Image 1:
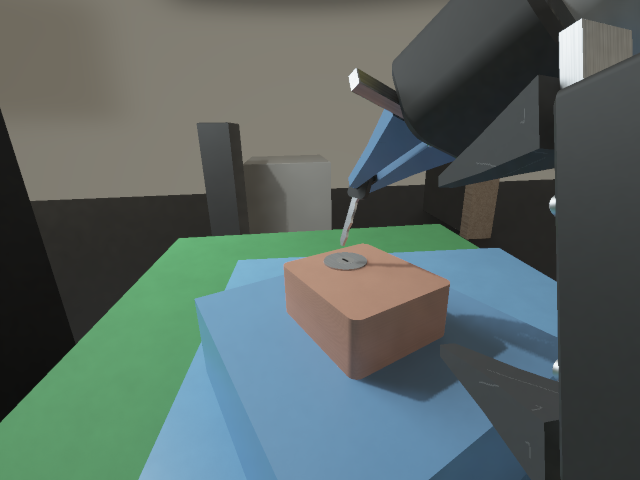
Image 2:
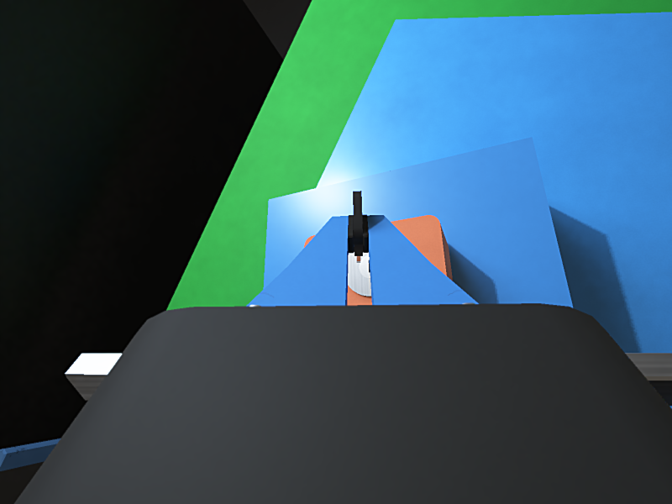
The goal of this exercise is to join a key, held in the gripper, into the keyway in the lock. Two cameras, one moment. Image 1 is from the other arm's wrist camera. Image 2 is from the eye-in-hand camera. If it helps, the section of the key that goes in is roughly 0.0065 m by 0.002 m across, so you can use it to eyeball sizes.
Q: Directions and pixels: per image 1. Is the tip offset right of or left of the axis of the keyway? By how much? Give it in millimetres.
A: 1.9 mm left
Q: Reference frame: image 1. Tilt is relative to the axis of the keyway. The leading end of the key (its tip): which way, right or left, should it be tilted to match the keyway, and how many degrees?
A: Right, 15.8°
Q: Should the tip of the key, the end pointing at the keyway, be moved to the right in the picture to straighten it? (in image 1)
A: Yes
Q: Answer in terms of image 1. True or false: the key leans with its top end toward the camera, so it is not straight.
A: False
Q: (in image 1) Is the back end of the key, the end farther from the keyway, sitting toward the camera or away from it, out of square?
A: Away from it
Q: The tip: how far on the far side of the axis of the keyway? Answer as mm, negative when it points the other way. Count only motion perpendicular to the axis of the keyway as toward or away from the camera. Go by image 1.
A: -1.4
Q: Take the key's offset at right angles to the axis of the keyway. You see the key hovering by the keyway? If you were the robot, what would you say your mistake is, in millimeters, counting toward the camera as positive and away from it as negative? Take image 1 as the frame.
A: +1.4 mm
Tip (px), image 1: (342, 245)
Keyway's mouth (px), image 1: (345, 260)
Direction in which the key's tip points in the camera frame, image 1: [-0.27, 0.96, 0.13]
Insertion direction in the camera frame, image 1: [0.02, 0.95, 0.31]
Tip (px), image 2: (358, 260)
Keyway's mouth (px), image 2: (370, 266)
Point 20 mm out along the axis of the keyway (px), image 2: (357, 255)
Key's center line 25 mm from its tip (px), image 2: (358, 242)
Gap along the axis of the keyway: 11.5 mm
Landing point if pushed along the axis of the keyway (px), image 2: (366, 266)
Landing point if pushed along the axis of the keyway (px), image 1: (342, 260)
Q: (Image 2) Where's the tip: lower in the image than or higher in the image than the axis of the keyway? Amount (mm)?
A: 0.1 mm lower
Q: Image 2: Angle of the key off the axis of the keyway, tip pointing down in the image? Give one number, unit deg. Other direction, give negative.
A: 0.5
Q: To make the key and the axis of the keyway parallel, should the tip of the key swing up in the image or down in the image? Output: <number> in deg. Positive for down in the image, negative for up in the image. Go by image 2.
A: -0.5
